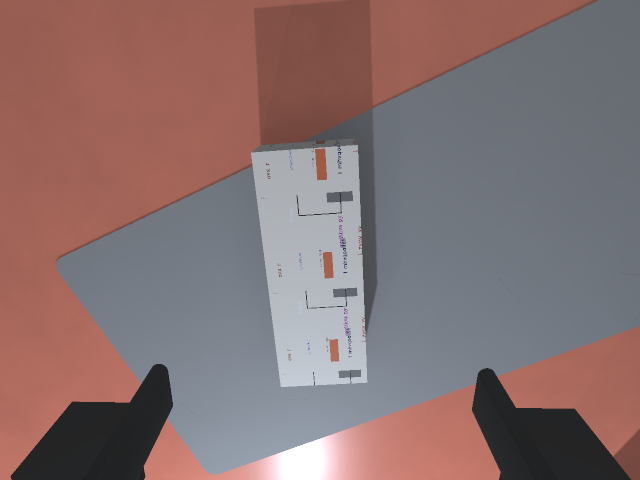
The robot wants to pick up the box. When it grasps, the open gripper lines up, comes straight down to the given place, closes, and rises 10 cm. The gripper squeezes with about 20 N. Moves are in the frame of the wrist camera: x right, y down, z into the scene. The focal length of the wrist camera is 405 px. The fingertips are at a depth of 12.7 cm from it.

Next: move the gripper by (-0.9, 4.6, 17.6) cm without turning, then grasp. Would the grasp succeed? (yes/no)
yes

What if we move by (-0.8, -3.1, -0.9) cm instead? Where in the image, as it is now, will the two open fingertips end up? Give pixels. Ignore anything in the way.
(132, 290) and (455, 293)
